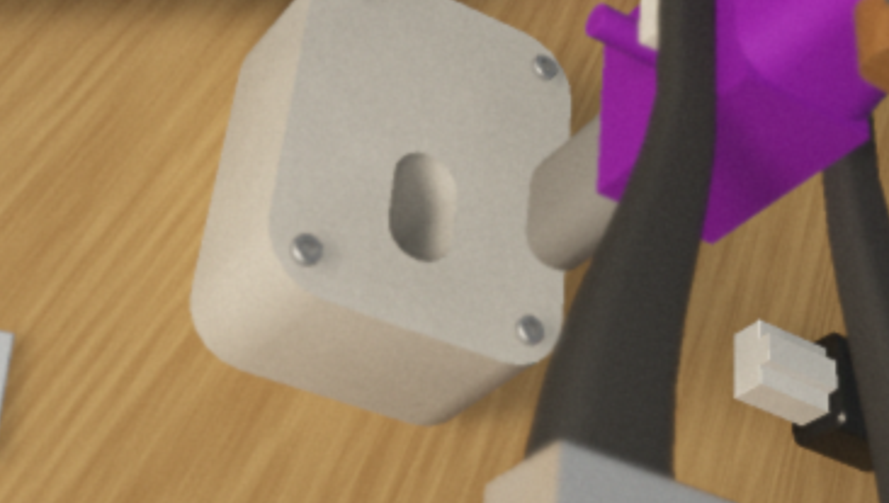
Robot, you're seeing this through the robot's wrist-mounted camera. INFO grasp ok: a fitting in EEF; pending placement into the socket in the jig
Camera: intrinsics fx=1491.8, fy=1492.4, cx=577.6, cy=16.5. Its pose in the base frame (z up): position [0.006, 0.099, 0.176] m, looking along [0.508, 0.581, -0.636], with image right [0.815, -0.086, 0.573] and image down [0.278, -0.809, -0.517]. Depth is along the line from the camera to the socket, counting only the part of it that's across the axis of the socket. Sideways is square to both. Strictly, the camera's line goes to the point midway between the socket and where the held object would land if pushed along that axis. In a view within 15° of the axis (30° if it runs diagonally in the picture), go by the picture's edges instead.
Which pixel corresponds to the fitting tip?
(555, 217)
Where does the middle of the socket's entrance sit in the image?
(423, 206)
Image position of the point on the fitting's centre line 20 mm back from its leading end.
(655, 139)
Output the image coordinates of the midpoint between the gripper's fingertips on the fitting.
(765, 1)
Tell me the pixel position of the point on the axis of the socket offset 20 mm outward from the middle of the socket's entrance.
(503, 136)
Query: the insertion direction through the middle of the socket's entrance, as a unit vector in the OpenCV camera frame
[-0.57, 0.52, 0.64]
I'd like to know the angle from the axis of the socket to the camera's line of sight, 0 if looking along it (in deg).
41°
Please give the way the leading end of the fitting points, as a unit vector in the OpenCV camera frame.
[-0.57, 0.52, 0.64]
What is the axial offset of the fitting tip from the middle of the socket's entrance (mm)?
24 mm
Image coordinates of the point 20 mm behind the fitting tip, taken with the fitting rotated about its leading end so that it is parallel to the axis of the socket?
(656, 139)
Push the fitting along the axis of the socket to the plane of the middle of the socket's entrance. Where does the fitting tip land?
(449, 298)
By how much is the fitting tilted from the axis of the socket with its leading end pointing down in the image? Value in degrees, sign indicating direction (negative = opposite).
0
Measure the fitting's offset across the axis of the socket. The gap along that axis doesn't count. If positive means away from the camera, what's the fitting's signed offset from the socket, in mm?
-6 mm
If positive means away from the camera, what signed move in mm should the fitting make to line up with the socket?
+6 mm
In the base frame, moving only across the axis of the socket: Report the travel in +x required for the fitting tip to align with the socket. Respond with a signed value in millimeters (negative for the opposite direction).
-4
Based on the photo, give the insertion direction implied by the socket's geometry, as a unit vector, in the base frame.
[0.00, 0.00, -1.00]
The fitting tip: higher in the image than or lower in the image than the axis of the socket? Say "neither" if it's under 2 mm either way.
Lower
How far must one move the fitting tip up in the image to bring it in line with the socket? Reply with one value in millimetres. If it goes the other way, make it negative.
12
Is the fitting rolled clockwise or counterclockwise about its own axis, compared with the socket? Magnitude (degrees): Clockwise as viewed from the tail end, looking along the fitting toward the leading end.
Clockwise, 2°
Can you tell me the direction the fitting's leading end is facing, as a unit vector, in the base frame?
[0.01, 0.00, -1.00]
